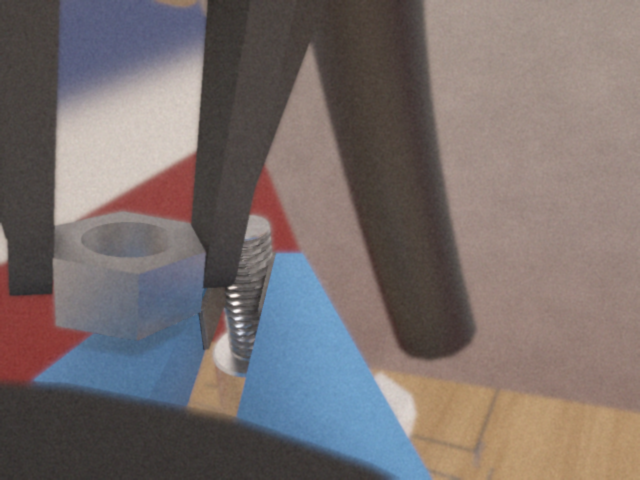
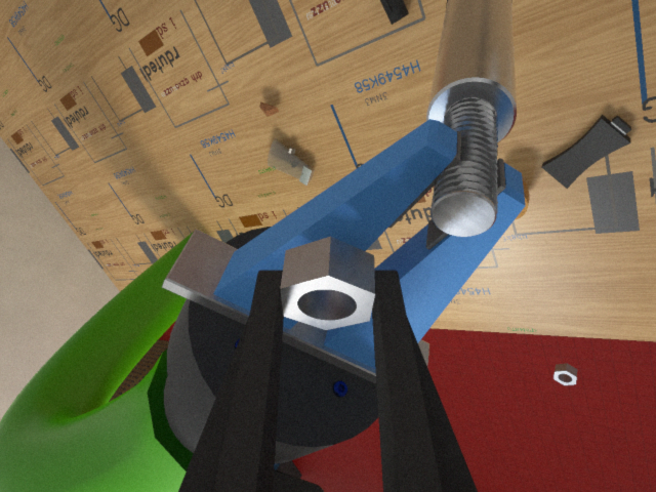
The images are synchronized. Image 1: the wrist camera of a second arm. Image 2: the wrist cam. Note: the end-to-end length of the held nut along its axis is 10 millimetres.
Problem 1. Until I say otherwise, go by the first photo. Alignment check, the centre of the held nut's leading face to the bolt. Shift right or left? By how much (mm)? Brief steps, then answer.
Leading end at (128, 300), bolt at (242, 225)
Gap along the axis ≈ 2.0 mm
Pushed straight on, it lands at (131, 311)
Its miss has a component of 120.3 px left
Scale that way ≈ 5.77 px/mm
Offset = 120.3 / 5.77 = 20.8 mm
Answer: Right, 20.8 mm

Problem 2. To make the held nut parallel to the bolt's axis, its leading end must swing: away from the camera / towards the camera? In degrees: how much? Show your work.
Leading end at (128, 300)
10 mm back along its center line: (129, 239)
If it were straight, that would be at (114, 241)
The difference has a component of 0.9 px away from the camera
At about 3.04 px/mm, that's 0.9 / 3.04 = 0.3 mm
Its back end leans asin(0.3 / 10) = 2° that way, so its leading end points towards the camera
Answer: Away, 2°

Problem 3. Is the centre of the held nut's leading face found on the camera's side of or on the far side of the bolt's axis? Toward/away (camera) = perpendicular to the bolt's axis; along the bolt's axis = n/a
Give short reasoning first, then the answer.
The first photo: leading end at (128, 300), bolt at (242, 225)
The second photo: leading end at (329, 266), bolt at (462, 216)
Let g be the gap along the axis, d the offset away from the first photo's camera, and s the offset to the right in the first photo
s ≈ -20.8 mm
In the first photo it looks -9.5 mm out along the axis: 0.91 g + 0.42 d + 0.05 s = -9.5
In the second photo it looks 12.8 mm out along the axis: 0.71 g - 0.66 d + 0.24 s = 12.8
Solving: g = 2.1 mm, d = -24.7 mm
Answer: Camera's side
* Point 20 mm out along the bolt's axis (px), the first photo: (232, 129)
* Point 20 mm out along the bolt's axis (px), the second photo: (456, 309)
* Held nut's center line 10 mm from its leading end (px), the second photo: (327, 304)
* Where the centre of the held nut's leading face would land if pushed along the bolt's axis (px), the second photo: (331, 260)

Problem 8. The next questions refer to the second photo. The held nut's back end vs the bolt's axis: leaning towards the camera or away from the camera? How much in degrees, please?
0°

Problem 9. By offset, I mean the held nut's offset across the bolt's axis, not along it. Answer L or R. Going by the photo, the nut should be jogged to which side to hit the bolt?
R

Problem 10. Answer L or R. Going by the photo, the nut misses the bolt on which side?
L
